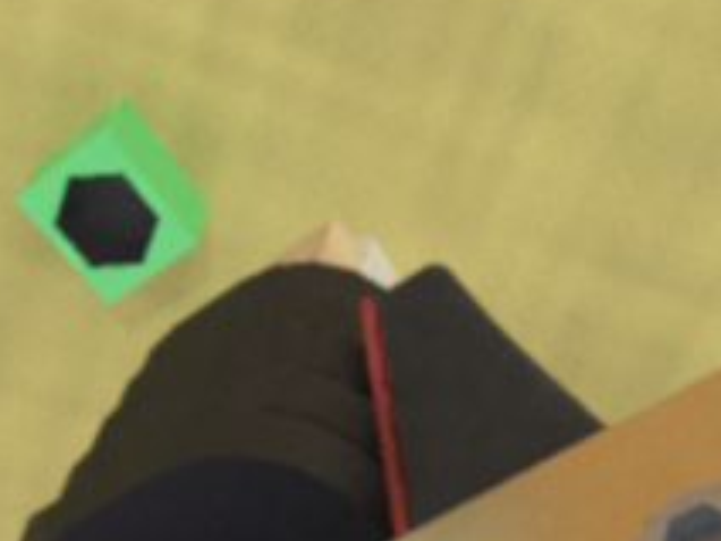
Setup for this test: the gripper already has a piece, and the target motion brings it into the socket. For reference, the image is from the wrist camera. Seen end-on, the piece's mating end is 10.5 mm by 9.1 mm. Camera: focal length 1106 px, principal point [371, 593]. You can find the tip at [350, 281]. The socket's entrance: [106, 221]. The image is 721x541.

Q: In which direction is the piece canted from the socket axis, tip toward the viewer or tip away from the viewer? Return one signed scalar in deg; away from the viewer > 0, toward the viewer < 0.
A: 5.2
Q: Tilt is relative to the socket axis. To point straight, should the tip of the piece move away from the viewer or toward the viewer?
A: toward
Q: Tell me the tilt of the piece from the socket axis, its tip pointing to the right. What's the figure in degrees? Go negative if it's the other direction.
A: 5.7
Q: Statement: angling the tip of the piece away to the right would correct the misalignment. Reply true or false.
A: false
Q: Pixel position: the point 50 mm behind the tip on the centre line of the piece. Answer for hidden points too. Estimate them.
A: [280, 518]
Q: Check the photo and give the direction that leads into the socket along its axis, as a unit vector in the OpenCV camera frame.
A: [0.01, -0.65, 0.76]
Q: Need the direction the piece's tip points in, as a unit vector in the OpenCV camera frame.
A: [0.08, -0.55, 0.83]
